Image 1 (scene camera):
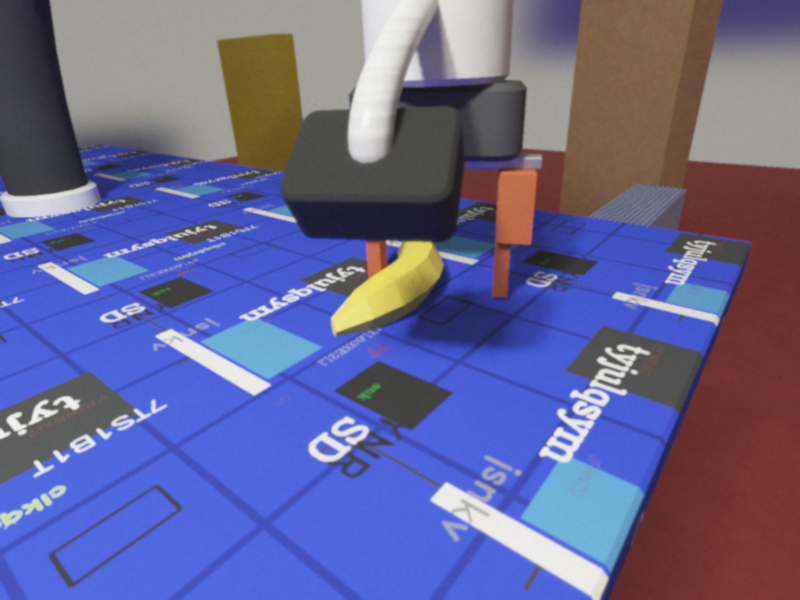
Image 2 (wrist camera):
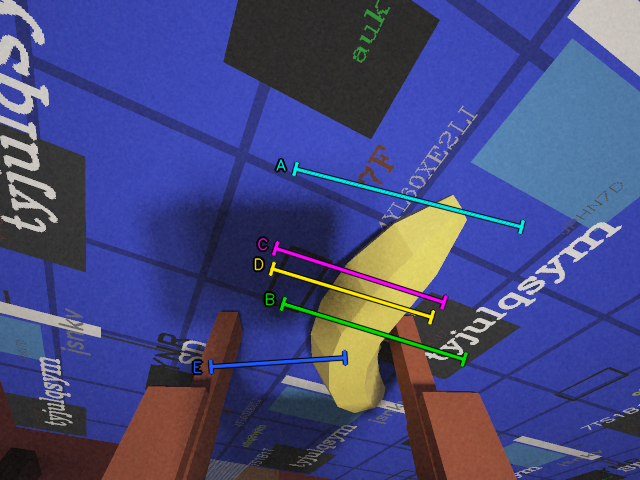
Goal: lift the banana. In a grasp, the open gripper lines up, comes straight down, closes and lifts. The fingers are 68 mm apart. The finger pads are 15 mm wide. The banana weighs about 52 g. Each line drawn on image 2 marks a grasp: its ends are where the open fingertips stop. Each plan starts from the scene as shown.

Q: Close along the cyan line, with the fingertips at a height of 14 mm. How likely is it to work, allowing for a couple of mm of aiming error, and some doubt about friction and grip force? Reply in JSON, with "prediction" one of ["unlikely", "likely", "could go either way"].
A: {"prediction": "unlikely"}

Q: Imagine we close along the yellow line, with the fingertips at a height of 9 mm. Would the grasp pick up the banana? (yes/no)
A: yes

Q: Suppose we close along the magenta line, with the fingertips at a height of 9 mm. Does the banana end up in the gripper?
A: Yes.
